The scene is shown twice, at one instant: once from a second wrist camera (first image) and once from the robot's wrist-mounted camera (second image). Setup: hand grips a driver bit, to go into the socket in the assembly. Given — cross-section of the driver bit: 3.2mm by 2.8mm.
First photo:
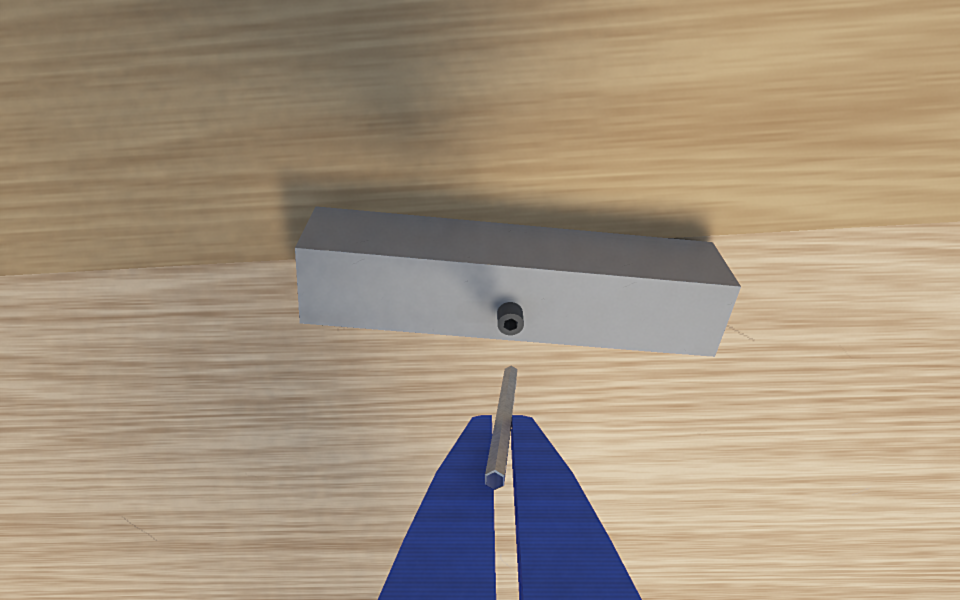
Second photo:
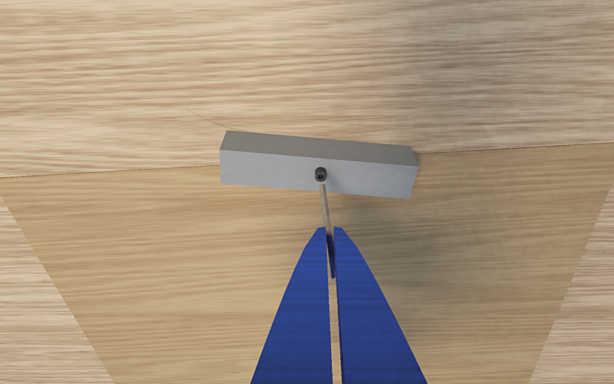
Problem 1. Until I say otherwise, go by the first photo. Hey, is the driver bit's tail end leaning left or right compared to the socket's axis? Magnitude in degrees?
left, 4°
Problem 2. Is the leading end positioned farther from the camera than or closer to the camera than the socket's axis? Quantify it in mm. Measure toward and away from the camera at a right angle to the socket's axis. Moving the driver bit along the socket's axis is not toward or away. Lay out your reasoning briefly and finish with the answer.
The first photo: leading end at (511, 372), socket at (510, 324)
The second photo: leading end at (322, 185), socket at (320, 177)
Let g be the gap along the axis, d the offset away from the first photo's camera, and s the offset to the right in the first photo
s ≈ -0.6 mm
In the first photo it looks 10.3 mm out along the axis: 0.58 g + 0.82 d = 10.3
In the second photo it looks 4.0 mm out along the axis: 0.55 g - 0.84 d + 0.03 s = 4.0
Solving: g = 12.7 mm, d = 3.6 mm
Answer: farther, 3.6 mm
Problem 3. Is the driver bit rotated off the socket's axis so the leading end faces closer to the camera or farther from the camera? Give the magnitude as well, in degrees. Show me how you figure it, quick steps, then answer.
If it were straight, the driver bit would be seen about 39° from end-on
It's seen about 19° from end-on
Its tail end leans 39 - 19 = 20° closer to the camera, so its leading end points farther from the camera
Answer: farther, 20°
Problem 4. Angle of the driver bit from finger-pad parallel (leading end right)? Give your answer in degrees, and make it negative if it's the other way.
+6
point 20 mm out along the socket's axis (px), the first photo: (514, 381)
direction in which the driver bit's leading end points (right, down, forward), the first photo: [0.10, -0.22, 0.97]
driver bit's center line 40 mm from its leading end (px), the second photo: (332, 261)
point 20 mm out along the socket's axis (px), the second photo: (321, 200)
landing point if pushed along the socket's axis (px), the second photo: (321, 171)
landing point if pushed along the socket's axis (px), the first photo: (508, 337)
